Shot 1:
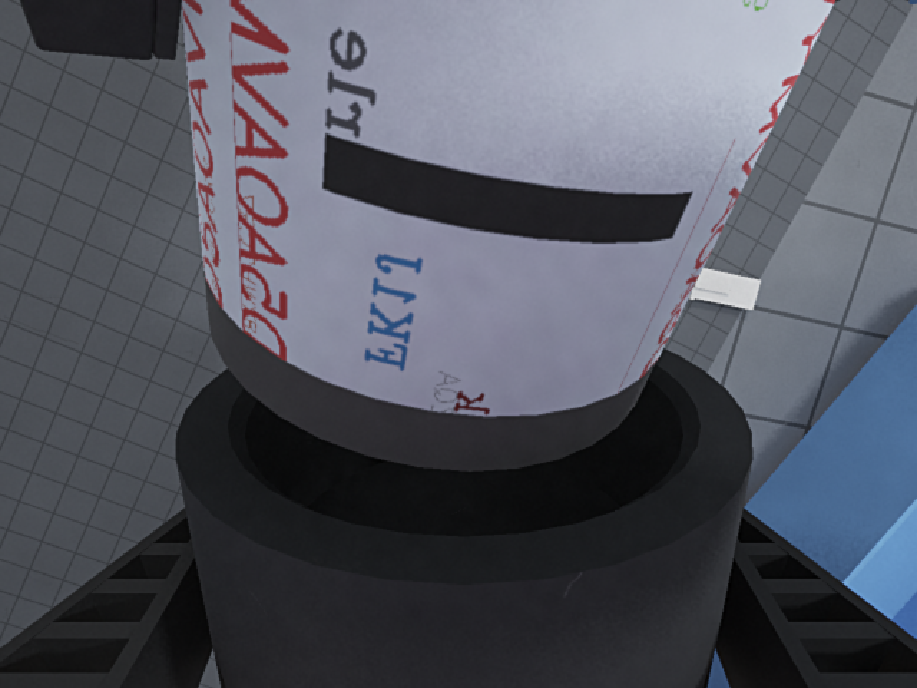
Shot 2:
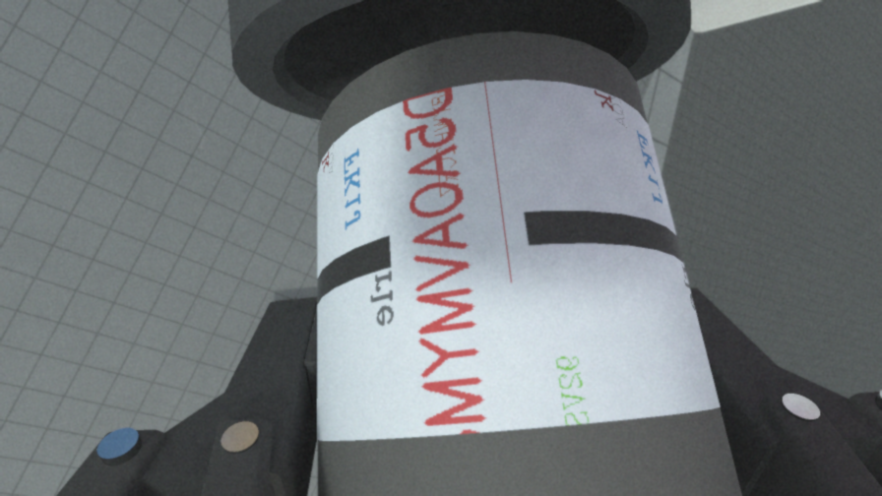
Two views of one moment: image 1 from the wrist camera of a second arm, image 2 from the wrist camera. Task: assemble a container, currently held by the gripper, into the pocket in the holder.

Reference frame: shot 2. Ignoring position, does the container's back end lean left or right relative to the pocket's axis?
Right
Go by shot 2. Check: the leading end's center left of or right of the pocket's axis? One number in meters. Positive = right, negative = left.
0.0029
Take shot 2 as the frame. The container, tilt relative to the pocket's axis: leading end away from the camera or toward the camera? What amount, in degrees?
Away, 19°
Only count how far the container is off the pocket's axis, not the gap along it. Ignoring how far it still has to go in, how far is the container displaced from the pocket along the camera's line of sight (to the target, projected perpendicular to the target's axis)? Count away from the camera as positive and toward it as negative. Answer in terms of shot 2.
+3.3 mm
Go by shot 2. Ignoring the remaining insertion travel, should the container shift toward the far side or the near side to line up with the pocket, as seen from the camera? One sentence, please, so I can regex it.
It should shift toward the near side.
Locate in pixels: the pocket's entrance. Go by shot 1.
(464, 388)
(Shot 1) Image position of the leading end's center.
(435, 316)
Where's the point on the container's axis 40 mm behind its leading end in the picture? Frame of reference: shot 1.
(492, 24)
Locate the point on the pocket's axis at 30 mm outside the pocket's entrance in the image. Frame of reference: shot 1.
(464, 193)
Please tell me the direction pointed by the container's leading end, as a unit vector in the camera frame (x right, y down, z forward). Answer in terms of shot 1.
[-0.19, 0.80, 0.58]
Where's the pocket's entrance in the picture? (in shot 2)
(457, 77)
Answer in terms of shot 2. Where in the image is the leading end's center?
(476, 139)
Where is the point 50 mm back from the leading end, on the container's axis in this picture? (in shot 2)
(506, 392)
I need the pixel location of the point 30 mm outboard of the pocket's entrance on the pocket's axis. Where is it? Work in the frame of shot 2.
(468, 228)
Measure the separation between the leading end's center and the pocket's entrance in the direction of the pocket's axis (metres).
0.0118 m
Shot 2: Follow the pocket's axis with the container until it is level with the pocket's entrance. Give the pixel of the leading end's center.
(472, 81)
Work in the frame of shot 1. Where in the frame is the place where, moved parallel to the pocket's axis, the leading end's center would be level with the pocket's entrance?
(436, 387)
